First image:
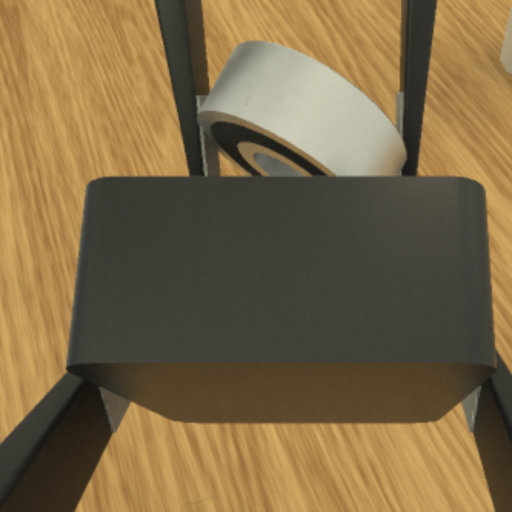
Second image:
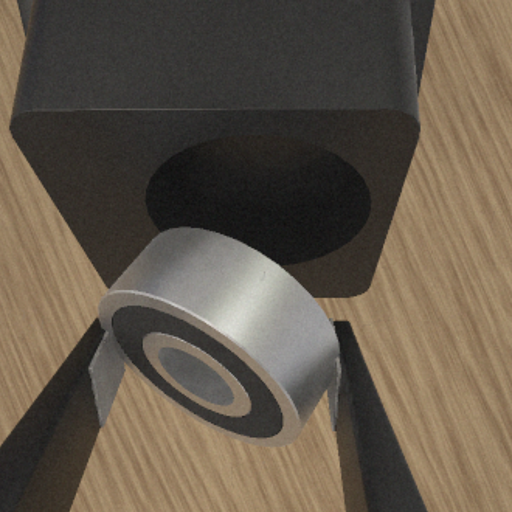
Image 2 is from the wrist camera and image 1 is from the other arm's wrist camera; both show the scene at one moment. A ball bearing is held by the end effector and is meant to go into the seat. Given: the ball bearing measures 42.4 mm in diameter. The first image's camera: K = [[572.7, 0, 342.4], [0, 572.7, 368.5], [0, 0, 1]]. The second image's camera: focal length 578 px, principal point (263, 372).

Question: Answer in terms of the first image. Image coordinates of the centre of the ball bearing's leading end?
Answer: (286, 175)

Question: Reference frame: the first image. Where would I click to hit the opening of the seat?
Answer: (264, 250)

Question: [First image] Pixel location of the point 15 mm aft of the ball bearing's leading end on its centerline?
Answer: (319, 115)

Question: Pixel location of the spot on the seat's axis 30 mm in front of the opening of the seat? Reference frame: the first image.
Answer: (269, 118)

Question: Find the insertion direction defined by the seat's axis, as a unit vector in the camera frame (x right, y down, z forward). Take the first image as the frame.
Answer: [0.00, 0.97, -0.22]

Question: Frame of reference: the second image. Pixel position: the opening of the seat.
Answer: (258, 212)

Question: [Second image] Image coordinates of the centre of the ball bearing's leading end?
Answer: (239, 316)

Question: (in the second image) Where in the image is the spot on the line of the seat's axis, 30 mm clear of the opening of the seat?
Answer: (254, 359)

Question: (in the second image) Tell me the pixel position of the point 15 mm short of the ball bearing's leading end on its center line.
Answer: (196, 375)

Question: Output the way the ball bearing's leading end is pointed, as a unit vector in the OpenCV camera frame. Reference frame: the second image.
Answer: [0.50, -0.76, 0.43]

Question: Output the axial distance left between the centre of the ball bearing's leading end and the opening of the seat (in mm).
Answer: 19.6 mm

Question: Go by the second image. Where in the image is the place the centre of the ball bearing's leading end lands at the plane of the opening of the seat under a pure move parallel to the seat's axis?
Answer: (242, 226)

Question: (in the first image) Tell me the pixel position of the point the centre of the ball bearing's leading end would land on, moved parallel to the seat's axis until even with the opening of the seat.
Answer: (284, 260)

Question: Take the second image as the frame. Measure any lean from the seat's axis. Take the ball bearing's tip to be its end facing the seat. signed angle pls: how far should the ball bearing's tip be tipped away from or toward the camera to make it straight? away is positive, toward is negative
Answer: -10°

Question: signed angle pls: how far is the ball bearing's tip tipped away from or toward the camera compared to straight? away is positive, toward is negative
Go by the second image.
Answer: +10°

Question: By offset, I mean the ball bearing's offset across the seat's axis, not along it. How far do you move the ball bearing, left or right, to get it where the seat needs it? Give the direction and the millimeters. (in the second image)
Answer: 3.0 mm right

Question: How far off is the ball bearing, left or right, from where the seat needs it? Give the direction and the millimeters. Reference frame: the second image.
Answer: 3.0 mm left

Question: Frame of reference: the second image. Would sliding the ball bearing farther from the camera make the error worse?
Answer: Yes
